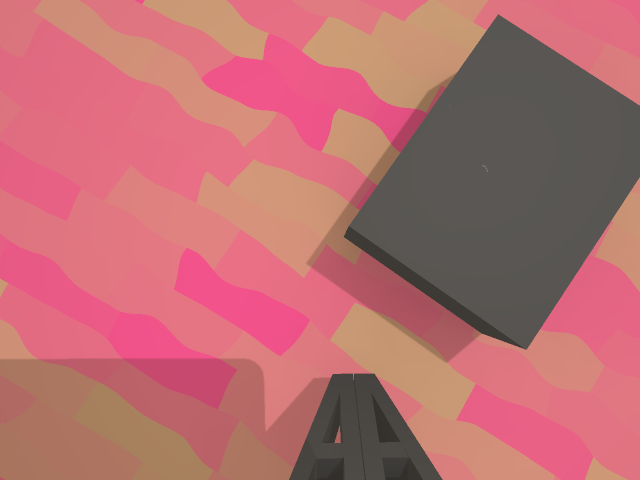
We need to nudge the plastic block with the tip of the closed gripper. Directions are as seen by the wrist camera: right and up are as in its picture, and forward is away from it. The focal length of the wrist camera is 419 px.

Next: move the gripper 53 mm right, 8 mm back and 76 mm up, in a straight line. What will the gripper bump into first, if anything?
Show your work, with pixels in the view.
Path of the gripper's tip: (353, 388) to (602, 48)
Height above the table: 9 mm to 23 mm
After 24 mm, a finger hits the plastic block at (434, 291).
Answer: The plastic block

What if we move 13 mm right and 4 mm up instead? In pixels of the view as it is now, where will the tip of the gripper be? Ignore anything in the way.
(410, 369)
